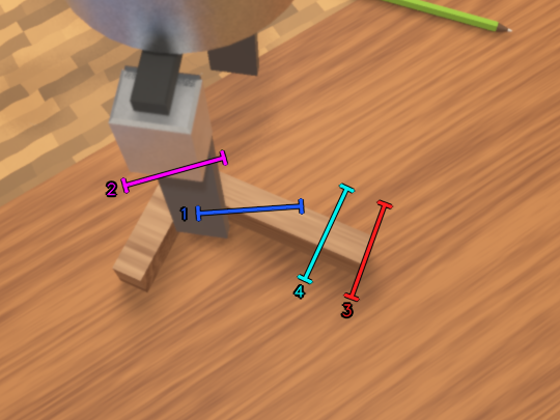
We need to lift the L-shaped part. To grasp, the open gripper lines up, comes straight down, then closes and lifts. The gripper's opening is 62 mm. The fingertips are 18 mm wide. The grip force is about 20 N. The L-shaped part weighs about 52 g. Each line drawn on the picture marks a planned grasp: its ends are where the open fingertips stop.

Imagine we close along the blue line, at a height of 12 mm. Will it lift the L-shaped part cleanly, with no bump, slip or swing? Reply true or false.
false
